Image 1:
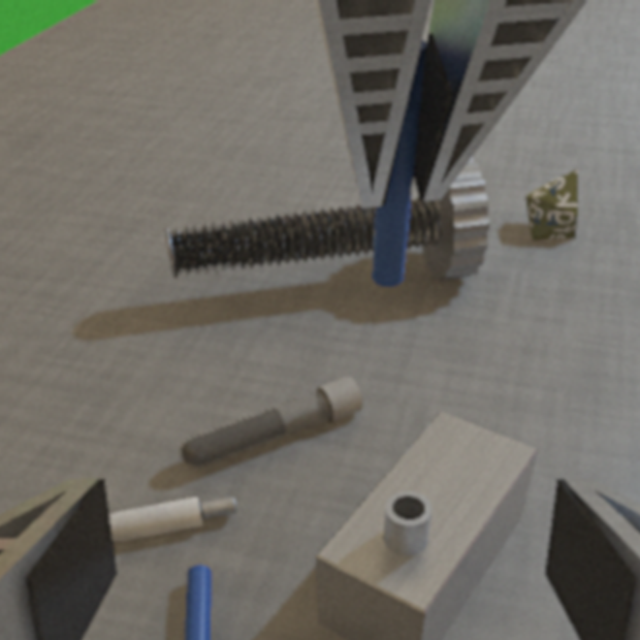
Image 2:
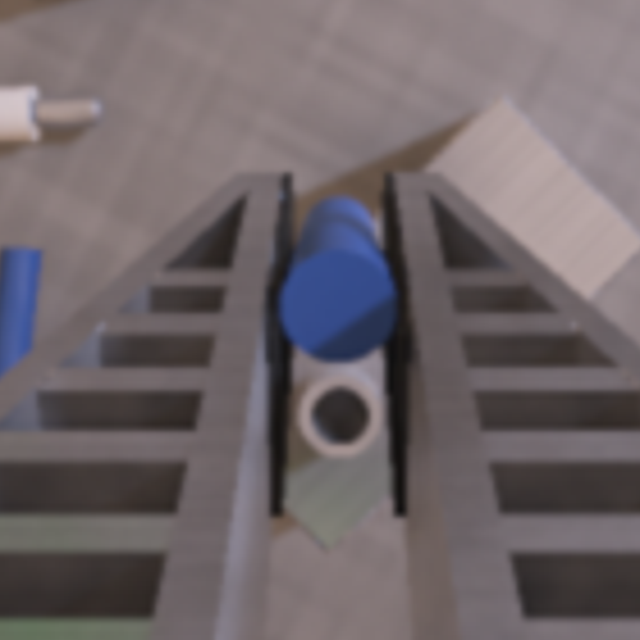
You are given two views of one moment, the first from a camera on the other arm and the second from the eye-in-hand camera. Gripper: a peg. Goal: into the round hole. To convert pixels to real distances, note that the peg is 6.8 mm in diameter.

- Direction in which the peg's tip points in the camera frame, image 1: [-0.01, 0.62, 0.78]
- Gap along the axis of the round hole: 46 mm
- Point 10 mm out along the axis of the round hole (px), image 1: (411, 477)
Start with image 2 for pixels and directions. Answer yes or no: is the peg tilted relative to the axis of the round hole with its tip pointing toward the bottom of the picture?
No
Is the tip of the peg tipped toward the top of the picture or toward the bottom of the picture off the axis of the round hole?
Up
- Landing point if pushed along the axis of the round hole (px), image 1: (380, 437)
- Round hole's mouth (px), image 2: (340, 416)
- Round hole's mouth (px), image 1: (408, 507)
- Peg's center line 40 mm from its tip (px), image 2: (338, 293)
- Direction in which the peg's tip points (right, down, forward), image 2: [0.00, -0.07, 1.00]
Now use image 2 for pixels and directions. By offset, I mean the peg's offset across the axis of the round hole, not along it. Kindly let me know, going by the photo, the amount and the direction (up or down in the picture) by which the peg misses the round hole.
Up, 25 mm
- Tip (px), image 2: (337, 231)
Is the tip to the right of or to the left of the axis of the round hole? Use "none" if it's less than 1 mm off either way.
none
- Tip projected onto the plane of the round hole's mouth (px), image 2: (338, 227)
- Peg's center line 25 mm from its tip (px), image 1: (396, 163)
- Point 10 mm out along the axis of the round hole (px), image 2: (340, 429)
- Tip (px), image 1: (387, 277)
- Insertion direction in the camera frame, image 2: [0.00, 0.02, 1.00]
